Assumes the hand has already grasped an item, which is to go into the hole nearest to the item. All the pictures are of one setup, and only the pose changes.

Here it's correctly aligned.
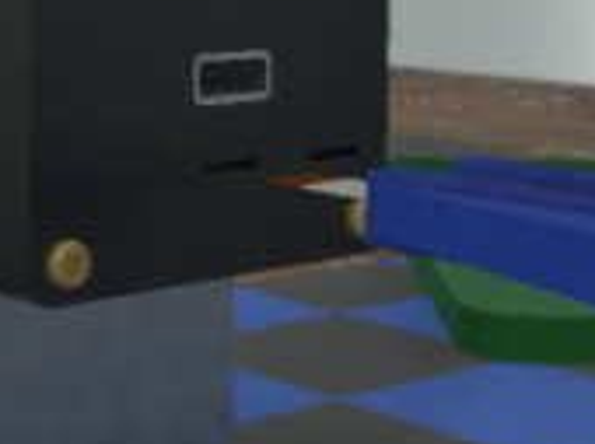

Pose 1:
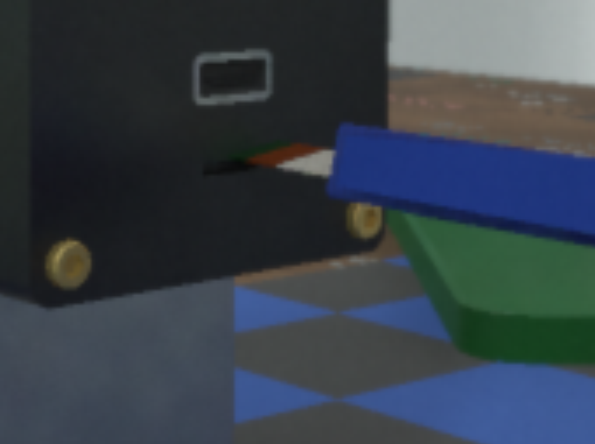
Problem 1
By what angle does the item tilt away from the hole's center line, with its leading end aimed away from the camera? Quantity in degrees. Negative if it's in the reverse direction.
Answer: 3.6

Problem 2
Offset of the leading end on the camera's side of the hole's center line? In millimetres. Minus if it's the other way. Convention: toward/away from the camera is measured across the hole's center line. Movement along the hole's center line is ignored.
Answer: -2

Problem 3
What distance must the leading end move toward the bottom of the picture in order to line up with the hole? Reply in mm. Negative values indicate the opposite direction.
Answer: 3

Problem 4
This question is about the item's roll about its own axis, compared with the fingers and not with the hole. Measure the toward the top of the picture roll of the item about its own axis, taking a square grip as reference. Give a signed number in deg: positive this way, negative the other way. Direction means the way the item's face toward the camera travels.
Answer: -23.0
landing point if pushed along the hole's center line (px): [248, 148]
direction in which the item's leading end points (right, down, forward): [-0.58, -0.08, 0.81]

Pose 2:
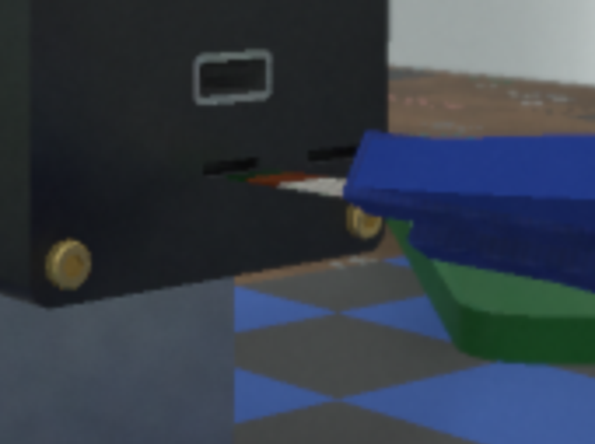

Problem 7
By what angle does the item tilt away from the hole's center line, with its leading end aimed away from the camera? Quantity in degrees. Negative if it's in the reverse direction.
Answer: -0.2

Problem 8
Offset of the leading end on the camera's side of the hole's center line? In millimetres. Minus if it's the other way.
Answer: 0

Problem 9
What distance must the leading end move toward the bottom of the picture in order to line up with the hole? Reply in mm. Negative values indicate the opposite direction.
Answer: 0

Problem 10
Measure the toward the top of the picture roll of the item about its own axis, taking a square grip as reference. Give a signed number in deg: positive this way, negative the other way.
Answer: -30.5
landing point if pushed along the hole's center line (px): [232, 170]
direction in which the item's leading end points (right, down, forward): [-0.64, -0.07, 0.77]

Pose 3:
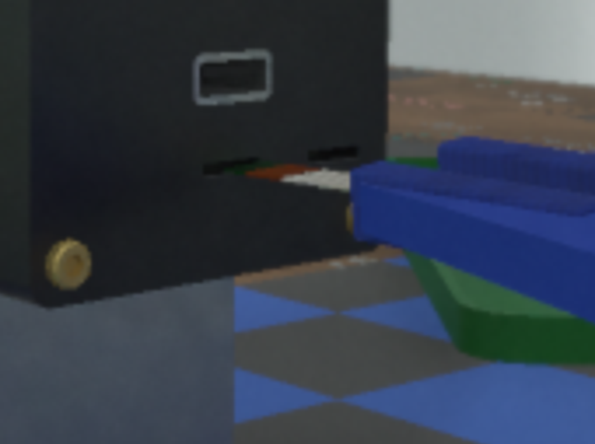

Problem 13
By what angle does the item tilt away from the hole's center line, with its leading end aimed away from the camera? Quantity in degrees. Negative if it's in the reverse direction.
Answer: -5.1

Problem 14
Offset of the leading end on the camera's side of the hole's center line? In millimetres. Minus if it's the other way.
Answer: -2

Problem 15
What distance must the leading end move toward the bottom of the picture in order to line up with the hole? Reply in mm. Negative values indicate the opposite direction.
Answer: 0

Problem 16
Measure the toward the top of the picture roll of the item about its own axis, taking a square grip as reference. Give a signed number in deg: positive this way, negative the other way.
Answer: 6.6
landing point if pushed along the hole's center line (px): [242, 166]
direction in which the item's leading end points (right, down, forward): [-0.70, -0.08, 0.71]

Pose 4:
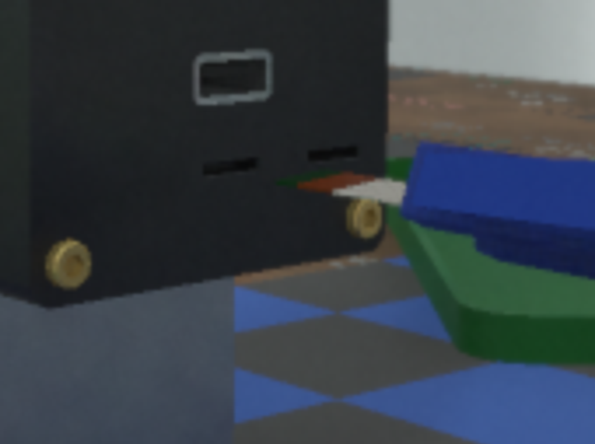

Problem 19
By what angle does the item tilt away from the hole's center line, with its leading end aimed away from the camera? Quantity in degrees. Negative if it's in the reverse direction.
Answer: 0.0

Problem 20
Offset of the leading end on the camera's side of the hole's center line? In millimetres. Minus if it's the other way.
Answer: 3

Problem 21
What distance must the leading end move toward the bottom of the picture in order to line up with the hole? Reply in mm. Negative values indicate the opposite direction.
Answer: 0

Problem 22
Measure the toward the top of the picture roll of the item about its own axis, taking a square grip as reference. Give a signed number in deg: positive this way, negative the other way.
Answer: -26.4
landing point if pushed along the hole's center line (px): [215, 162]
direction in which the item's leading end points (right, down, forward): [-0.63, -0.08, 0.77]

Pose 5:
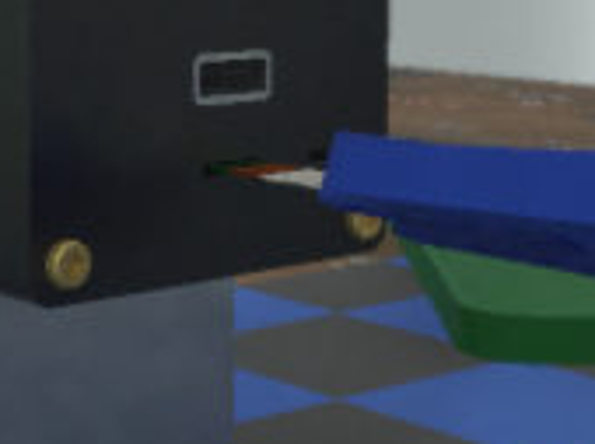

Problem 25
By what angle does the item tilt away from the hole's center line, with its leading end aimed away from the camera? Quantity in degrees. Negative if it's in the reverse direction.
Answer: 0.0

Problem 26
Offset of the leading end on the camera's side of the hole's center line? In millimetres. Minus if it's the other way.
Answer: 0

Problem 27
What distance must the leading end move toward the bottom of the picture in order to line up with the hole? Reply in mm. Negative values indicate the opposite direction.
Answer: 0

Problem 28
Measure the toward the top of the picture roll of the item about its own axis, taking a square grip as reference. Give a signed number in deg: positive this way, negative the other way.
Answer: -22.2
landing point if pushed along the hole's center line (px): [232, 164]
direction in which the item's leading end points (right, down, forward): [-0.63, -0.08, 0.77]

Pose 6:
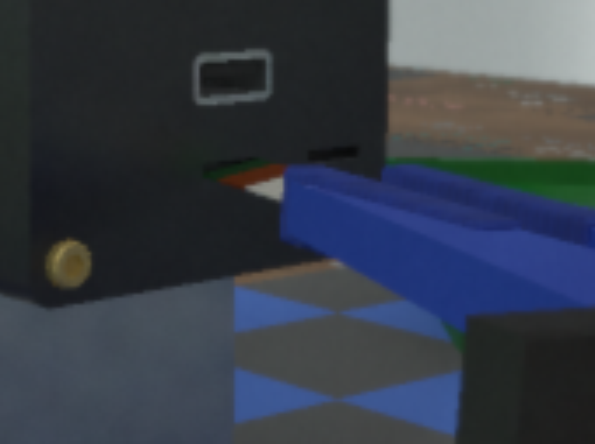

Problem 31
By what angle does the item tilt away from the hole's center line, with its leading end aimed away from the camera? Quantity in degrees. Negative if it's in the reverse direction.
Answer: 9.9

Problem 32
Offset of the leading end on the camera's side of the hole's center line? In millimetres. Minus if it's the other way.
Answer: 2

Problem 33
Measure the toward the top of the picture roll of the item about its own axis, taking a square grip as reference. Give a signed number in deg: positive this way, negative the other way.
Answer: -12.9
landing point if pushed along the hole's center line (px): [220, 166]
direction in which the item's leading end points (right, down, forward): [-0.48, -0.12, 0.87]
